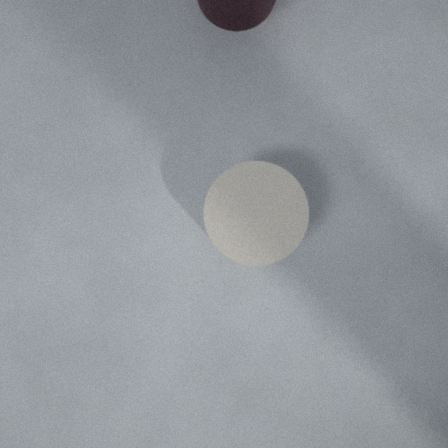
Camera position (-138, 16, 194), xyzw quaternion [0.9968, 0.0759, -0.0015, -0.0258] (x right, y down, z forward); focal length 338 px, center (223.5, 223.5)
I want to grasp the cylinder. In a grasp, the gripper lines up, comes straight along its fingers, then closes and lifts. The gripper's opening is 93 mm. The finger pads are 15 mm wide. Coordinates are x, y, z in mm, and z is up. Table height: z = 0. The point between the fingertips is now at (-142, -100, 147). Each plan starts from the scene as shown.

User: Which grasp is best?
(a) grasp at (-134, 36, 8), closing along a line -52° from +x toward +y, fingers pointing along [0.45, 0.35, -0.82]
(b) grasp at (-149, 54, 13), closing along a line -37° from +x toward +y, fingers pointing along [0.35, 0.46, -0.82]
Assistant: (a)
